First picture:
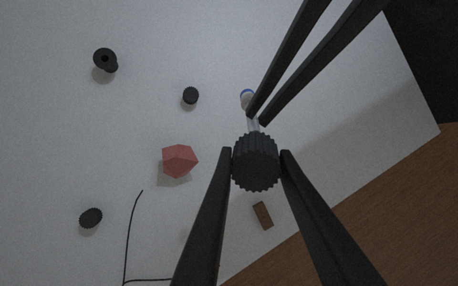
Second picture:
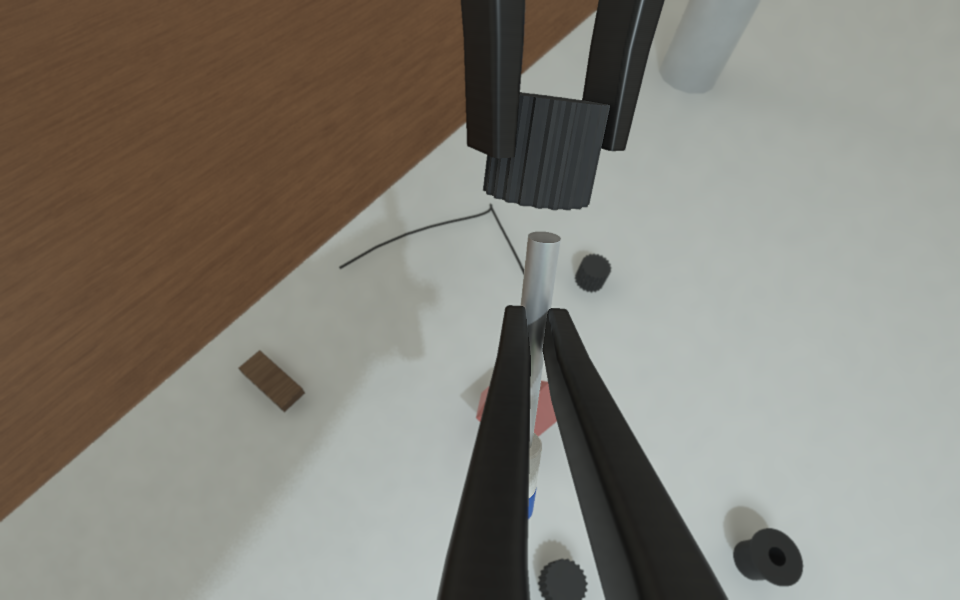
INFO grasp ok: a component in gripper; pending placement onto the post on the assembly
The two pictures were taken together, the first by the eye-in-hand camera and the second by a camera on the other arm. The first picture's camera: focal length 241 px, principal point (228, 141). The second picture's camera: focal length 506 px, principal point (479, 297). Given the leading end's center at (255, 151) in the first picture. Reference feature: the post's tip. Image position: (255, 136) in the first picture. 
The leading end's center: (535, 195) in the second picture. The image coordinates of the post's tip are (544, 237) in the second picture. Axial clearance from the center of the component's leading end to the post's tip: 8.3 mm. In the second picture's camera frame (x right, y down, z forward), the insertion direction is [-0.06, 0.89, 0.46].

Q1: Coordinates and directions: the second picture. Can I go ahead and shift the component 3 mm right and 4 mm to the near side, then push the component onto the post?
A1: Not yet. Swing the component's back end 2.9 degrees left and 3.7 degrees to the near side, pivoting on its leading end. Then make that move, and push it straight on.
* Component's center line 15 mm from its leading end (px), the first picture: (255, 165)
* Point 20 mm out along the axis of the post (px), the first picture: (258, 152)
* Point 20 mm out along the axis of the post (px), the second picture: (555, 149)
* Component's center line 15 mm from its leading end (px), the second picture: (546, 128)
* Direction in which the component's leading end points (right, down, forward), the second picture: [-0.12, 0.91, 0.41]
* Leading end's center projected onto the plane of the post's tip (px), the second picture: (532, 229)
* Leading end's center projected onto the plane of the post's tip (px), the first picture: (254, 144)
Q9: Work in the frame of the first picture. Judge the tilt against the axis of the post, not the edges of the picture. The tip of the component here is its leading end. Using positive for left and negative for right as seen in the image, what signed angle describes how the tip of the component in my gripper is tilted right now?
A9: -4.7°
